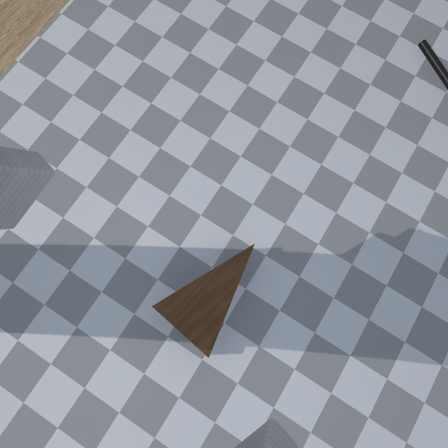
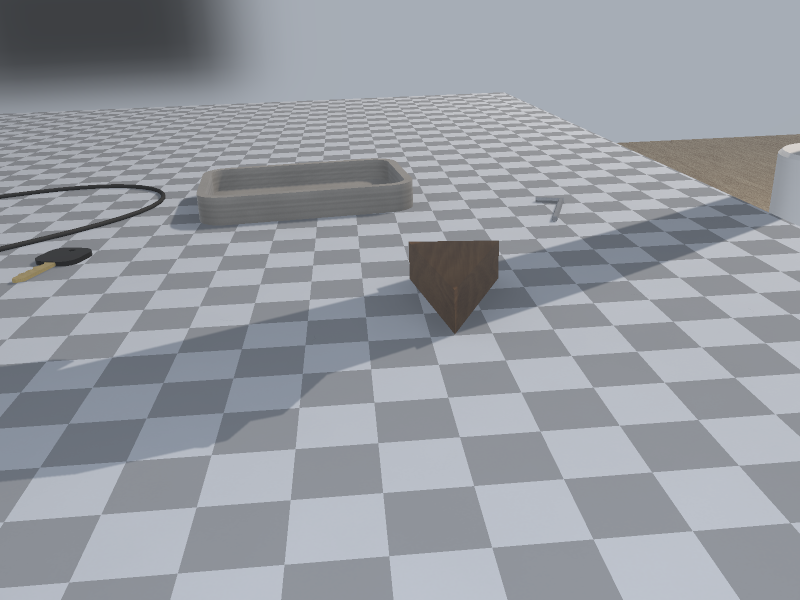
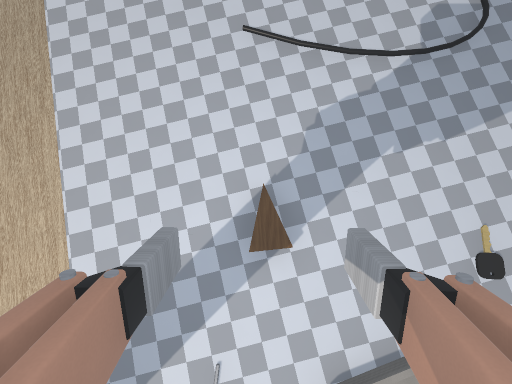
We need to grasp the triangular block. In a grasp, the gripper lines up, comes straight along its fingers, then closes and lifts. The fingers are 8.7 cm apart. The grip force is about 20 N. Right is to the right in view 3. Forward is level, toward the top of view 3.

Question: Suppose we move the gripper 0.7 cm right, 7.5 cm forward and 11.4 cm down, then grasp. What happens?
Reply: The fingers miss it, and close on air.

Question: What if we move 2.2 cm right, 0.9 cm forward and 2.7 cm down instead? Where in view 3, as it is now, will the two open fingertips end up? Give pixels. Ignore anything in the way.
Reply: (228, 232) and (364, 233)

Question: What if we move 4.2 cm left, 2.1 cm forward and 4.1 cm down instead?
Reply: (143, 216) and (264, 216)

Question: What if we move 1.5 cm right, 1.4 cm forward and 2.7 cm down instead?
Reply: (218, 225) and (353, 225)

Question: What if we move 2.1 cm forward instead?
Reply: (182, 208) and (342, 209)

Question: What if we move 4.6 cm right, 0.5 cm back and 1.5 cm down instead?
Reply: (267, 254) and (418, 256)

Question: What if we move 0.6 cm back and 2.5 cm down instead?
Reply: (192, 256) and (332, 257)

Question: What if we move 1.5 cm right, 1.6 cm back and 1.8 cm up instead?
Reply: (198, 286) and (398, 288)
